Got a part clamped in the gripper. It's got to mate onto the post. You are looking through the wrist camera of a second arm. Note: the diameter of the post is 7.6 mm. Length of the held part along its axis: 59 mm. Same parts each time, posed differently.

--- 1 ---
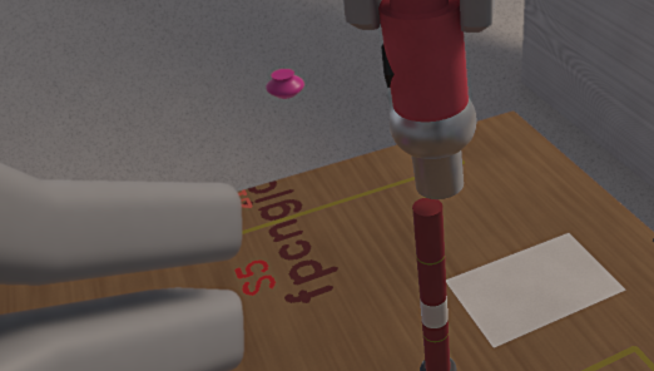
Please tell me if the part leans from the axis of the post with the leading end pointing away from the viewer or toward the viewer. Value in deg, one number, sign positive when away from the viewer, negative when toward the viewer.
0
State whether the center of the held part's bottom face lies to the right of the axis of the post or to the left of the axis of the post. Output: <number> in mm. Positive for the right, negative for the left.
+3.4
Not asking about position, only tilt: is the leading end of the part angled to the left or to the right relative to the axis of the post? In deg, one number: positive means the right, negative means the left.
+3
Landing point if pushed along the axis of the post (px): (441, 206)

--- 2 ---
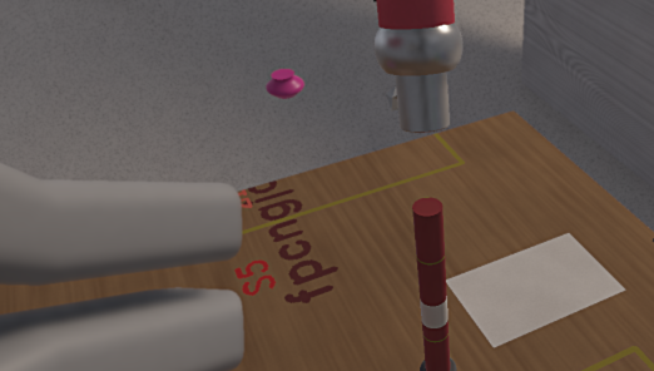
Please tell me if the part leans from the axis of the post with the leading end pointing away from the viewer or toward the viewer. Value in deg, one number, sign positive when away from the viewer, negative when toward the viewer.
-17
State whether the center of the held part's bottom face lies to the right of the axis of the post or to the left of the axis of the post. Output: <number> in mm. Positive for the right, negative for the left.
+0.6
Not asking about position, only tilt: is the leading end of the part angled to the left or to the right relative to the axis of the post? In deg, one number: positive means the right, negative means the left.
+1
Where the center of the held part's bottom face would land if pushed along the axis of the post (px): (429, 198)

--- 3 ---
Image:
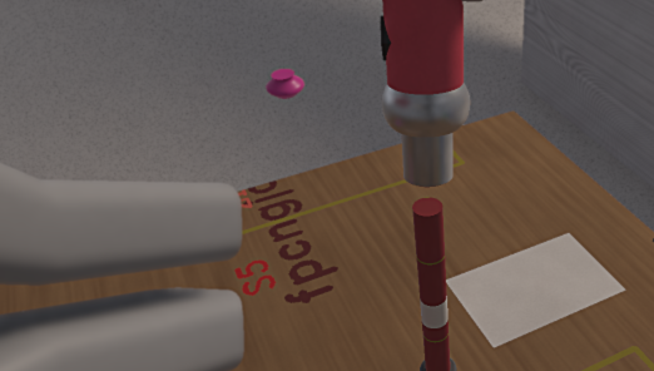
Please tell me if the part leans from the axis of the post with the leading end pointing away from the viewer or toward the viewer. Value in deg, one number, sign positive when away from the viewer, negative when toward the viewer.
-10
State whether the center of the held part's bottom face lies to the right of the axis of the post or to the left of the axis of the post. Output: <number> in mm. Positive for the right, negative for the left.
+0.7
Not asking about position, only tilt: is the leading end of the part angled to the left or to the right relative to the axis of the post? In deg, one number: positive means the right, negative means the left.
-2
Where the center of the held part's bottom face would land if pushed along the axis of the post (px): (430, 211)

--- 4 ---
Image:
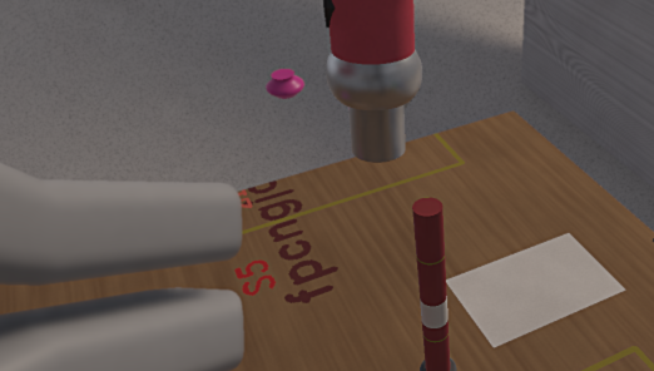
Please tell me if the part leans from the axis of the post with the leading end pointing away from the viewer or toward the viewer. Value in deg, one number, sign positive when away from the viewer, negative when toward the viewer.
-5
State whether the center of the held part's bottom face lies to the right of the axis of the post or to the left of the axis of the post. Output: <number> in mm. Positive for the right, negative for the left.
-10.2
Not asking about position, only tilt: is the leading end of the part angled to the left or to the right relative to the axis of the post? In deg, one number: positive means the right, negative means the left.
-3
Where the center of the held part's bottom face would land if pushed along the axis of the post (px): (387, 225)

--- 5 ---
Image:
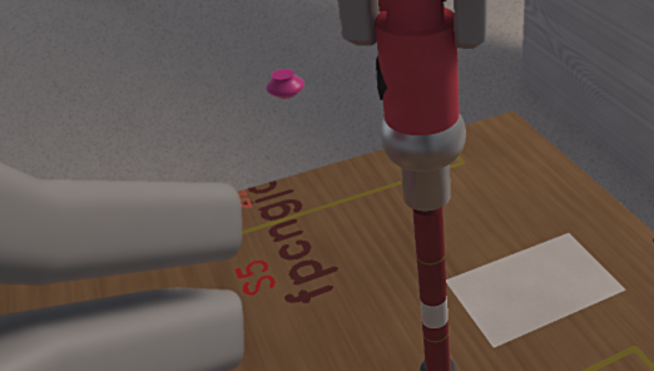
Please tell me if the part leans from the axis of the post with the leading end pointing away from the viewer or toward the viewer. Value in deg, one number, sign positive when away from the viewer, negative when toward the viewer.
0
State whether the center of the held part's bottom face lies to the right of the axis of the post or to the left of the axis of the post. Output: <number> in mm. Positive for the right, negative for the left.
0.0
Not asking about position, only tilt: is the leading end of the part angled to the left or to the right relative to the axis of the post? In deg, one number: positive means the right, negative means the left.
0
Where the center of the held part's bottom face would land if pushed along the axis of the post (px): (427, 206)

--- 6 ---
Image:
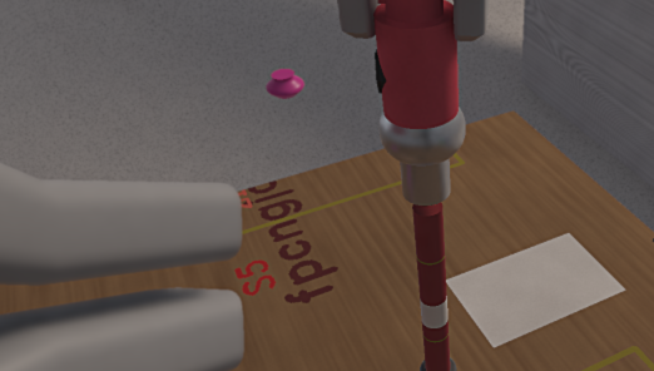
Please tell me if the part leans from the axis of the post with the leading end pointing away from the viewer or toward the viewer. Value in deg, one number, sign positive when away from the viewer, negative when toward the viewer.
0
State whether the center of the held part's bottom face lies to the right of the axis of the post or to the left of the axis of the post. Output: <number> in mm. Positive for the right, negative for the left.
0.0
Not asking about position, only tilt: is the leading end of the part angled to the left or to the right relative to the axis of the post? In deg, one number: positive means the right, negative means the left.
0
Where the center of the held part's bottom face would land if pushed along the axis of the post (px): (427, 206)
